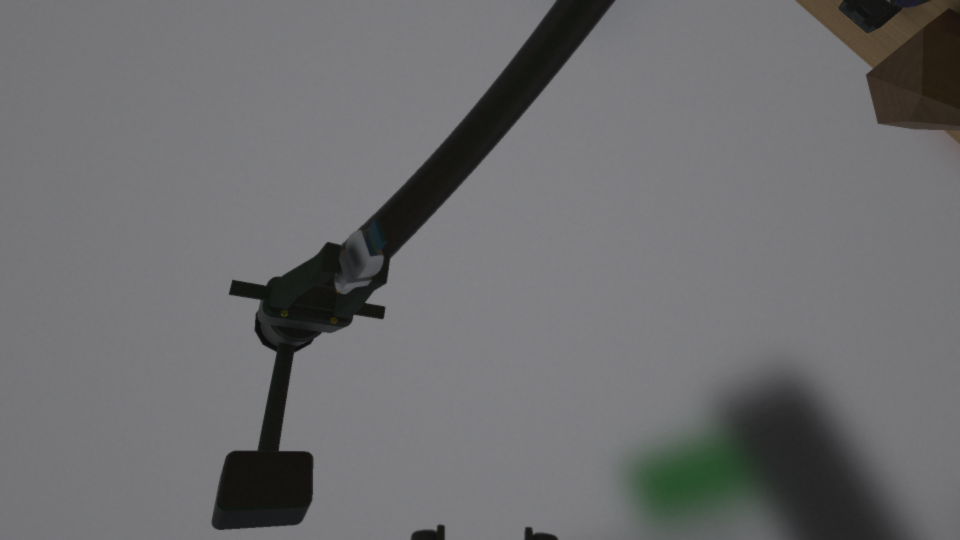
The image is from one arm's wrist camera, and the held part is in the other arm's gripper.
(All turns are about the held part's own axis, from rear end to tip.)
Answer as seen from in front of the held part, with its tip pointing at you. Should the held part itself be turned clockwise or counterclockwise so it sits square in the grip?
Clockwise

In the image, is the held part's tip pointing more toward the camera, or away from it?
Toward
